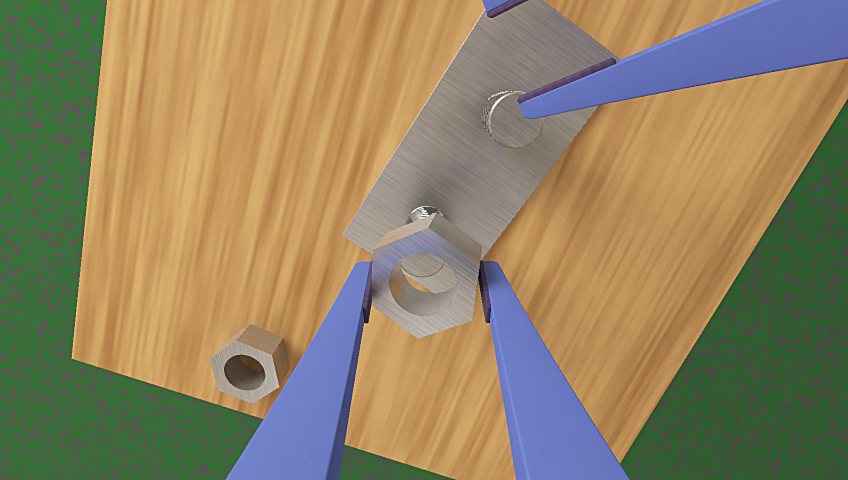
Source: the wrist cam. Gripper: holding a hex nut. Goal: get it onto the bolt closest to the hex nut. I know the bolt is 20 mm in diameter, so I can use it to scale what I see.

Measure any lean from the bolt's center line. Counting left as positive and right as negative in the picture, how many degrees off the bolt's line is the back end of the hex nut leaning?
6.2°

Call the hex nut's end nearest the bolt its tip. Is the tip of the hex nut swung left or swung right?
It's swung right.

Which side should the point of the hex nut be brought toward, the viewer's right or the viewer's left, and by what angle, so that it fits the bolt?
The viewer's left, 6.2°

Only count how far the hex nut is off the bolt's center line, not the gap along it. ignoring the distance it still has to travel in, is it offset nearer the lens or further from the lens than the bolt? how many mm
nearer the lens, 5 mm

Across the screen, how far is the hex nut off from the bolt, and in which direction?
4 mm to the right

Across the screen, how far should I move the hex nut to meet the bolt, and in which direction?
4 mm to the left

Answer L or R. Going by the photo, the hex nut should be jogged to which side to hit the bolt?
L
